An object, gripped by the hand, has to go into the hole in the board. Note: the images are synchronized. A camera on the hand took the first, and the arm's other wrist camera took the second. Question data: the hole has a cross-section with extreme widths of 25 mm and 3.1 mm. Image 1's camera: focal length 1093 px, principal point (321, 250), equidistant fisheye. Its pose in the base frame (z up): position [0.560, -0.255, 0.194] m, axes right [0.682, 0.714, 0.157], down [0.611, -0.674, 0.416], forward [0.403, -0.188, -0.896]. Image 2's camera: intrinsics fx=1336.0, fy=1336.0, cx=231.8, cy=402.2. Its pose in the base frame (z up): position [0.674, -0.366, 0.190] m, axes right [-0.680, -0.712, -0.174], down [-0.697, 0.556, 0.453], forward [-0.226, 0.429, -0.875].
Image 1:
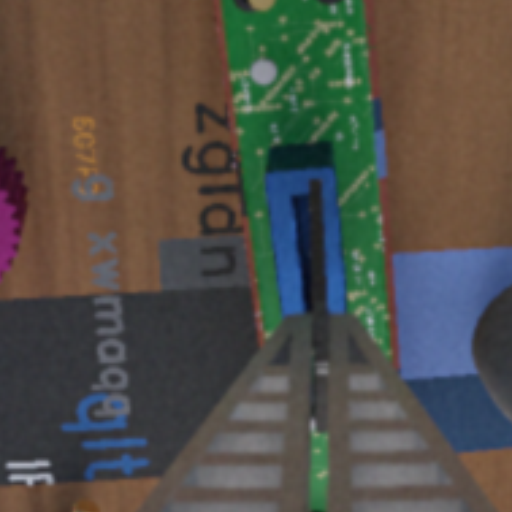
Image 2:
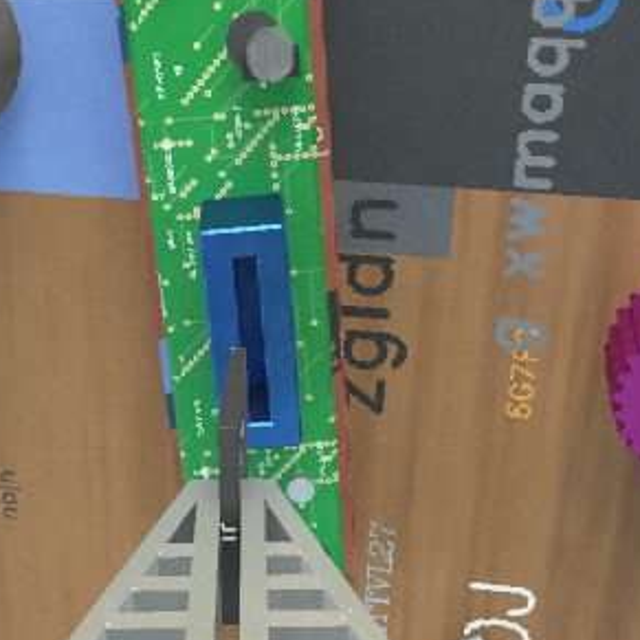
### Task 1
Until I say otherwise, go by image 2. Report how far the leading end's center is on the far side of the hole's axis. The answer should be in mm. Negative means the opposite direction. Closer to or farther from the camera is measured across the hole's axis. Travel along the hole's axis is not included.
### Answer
9
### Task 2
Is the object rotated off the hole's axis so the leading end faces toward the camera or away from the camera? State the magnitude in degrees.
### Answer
Away, 8 deg
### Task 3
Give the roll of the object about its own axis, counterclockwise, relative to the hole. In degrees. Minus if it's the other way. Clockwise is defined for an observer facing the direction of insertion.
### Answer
-4
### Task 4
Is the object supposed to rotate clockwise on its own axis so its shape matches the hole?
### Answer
No
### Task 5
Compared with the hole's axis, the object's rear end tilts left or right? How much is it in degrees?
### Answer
Left, 2 deg
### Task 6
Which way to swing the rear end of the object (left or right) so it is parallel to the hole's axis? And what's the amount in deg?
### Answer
Right, 2 deg
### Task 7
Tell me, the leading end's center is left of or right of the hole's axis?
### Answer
Left
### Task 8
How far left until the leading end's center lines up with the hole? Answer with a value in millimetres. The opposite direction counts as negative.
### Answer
-2
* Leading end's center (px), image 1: (316, 242)
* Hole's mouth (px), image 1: (308, 261)
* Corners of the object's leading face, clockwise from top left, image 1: (308, 178), (322, 178), (324, 301), (312, 301)
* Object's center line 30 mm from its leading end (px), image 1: (321, 361)
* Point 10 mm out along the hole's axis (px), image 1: (306, 287)
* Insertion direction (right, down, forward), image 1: [0.01, -0.44, 0.90]
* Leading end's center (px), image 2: (239, 433)
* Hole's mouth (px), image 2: (252, 343)
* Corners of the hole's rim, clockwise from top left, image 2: (232, 259), (256, 257), (270, 422), (249, 424)
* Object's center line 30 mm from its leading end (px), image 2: (230, 521)
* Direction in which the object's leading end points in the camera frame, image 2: [0.04, -0.31, 0.95]
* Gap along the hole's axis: 10 mm
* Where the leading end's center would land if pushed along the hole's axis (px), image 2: (240, 399)
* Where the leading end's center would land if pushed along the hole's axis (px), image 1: (317, 216)
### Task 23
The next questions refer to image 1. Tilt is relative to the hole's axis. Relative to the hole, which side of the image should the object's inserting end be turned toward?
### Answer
Right
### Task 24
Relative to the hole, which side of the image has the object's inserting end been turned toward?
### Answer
Left
